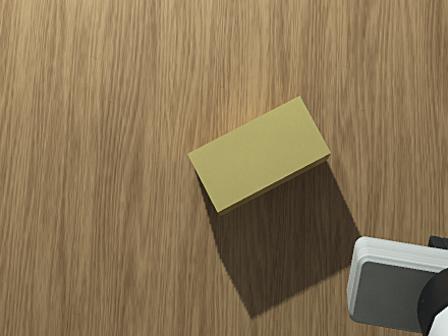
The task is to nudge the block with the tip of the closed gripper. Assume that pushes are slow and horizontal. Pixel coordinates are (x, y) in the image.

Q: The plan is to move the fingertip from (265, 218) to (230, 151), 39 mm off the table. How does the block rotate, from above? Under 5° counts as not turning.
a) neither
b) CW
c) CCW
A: b
